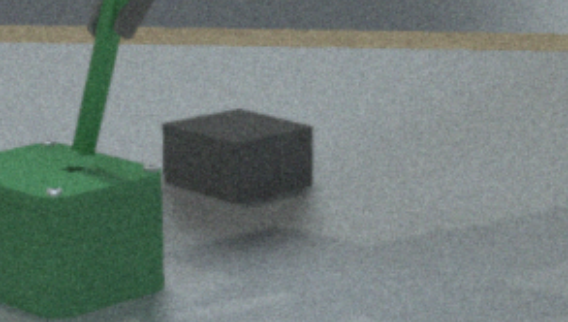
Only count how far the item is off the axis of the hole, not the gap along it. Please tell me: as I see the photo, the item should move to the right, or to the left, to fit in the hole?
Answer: To the left
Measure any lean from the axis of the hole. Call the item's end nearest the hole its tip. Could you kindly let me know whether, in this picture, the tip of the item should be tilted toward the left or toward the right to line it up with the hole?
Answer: The tip should be tilted toward the right.
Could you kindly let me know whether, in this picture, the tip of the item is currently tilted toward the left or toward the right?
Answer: The tip is tilted toward the left.
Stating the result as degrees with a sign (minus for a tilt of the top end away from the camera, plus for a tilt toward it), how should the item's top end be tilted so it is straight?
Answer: -17°
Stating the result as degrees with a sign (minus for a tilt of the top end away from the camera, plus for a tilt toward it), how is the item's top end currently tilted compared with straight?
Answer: +17°
